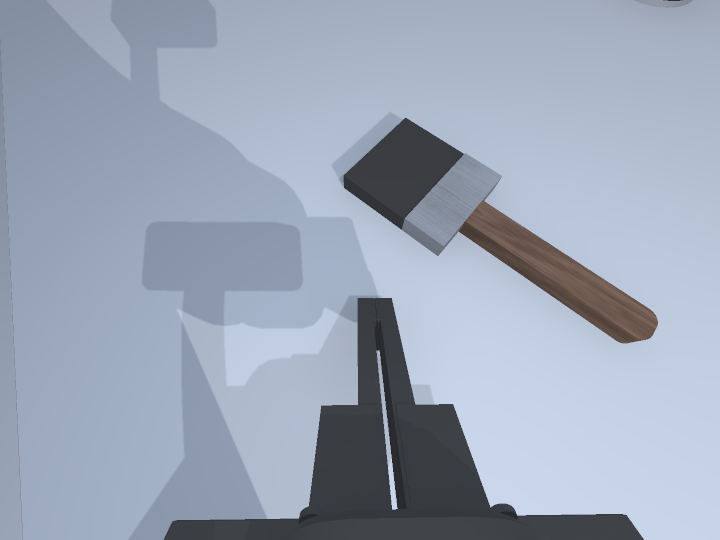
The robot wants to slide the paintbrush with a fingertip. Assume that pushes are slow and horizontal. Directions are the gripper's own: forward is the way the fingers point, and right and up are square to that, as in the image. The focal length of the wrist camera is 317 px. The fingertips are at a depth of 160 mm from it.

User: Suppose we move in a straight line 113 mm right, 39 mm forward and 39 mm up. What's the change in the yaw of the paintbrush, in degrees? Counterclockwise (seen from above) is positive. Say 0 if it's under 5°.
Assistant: 30

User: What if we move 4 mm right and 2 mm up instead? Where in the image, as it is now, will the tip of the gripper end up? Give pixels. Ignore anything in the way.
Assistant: (383, 308)

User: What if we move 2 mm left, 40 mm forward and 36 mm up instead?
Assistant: (368, 221)
